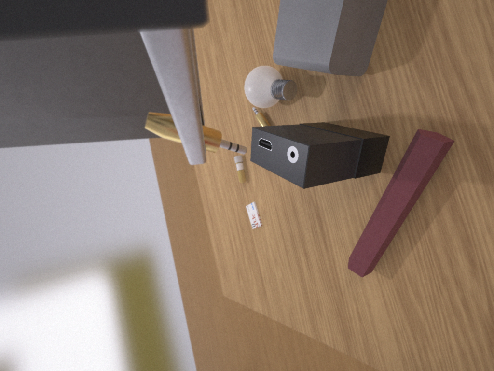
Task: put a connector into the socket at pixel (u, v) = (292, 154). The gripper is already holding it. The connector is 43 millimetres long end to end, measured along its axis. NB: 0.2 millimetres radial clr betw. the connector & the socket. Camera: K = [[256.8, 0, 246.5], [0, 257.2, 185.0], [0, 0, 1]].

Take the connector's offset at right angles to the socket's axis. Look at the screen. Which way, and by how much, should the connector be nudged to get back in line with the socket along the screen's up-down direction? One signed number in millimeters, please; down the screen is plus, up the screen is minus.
+4.6 mm
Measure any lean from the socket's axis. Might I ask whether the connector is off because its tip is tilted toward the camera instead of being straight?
Yes
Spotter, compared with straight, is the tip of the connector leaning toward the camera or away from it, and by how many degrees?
Toward the camera, 3°
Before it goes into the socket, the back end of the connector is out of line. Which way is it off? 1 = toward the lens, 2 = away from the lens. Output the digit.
2
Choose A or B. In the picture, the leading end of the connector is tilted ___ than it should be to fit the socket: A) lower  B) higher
A
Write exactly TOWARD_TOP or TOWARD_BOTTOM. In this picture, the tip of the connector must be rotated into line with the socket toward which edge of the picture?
TOWARD_TOP
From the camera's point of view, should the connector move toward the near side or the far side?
Toward the far side.
